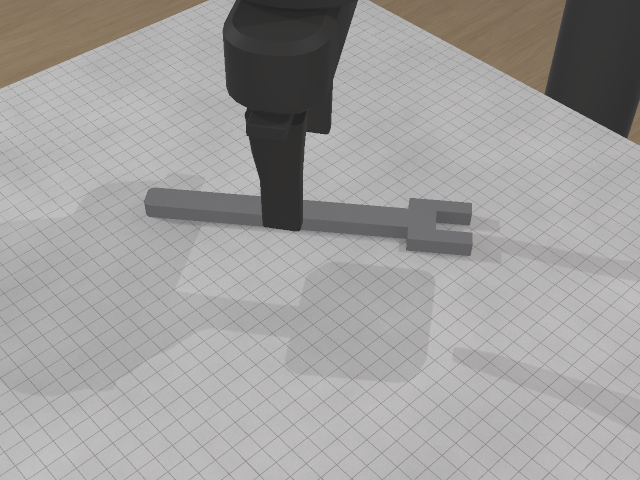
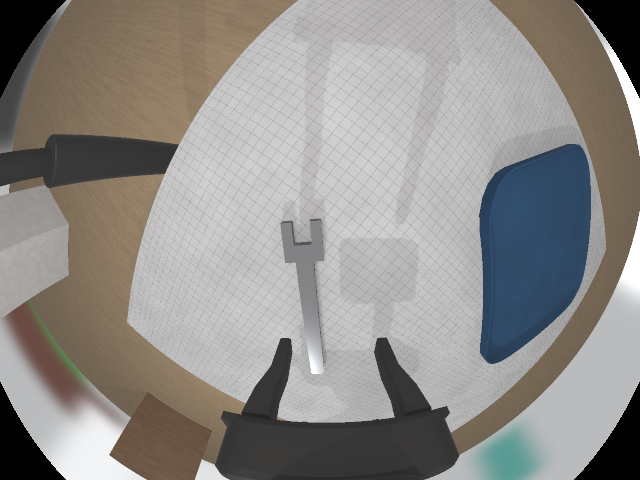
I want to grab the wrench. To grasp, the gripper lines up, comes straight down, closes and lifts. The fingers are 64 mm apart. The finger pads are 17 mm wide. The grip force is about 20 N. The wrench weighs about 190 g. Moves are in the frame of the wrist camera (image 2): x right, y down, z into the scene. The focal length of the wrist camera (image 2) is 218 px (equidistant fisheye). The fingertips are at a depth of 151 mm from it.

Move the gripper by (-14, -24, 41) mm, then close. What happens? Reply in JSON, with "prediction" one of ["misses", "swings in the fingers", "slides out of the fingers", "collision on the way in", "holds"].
{"prediction": "holds"}
